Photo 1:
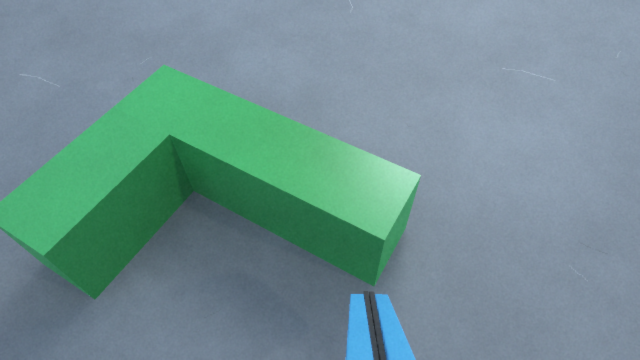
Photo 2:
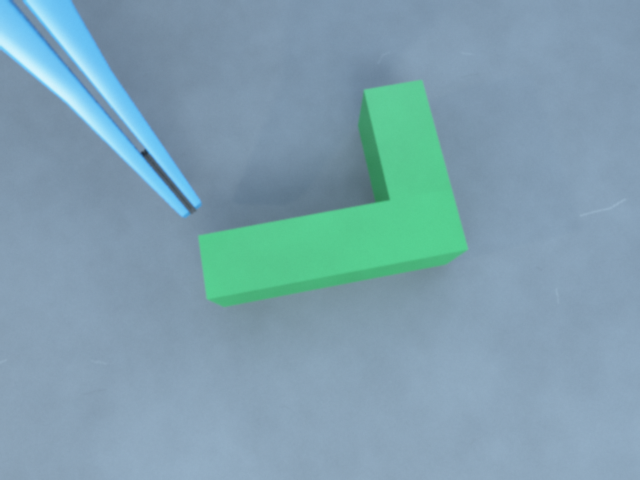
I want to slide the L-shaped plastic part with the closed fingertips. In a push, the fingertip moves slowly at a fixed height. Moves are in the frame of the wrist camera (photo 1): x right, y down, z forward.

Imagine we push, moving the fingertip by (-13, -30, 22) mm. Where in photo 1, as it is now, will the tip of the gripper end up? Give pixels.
(316, 194)

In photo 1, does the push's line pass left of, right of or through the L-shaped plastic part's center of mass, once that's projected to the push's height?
Right of it

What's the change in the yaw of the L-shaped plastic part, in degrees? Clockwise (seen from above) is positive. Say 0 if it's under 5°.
-14
